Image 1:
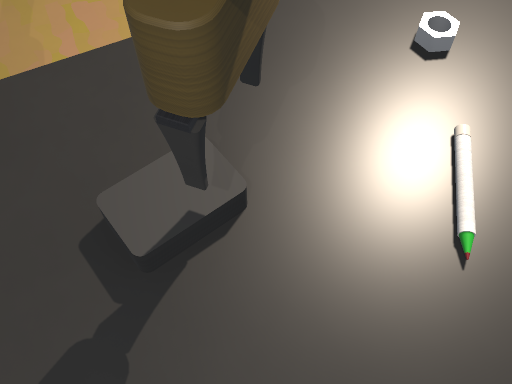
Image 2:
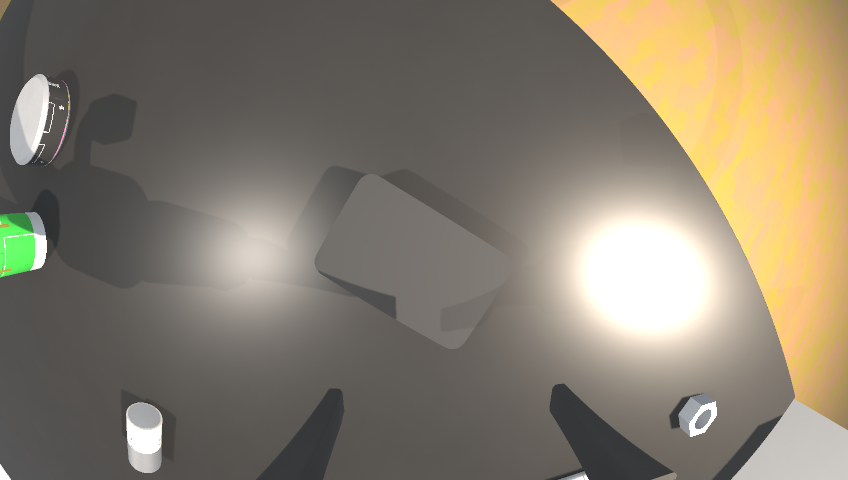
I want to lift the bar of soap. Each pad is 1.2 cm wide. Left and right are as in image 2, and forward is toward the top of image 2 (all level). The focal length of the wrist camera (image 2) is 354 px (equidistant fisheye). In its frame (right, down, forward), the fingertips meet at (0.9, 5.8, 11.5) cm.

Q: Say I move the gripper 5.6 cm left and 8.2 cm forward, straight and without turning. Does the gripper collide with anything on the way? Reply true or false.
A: false

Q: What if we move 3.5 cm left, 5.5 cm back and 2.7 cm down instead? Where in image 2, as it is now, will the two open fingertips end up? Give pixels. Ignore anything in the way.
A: (296, 458) and (446, 466)

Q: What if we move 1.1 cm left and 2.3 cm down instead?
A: (328, 372) and (508, 372)

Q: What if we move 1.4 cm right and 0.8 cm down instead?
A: (384, 392) and (576, 383)

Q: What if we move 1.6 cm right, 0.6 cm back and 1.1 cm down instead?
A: (389, 402) and (574, 392)
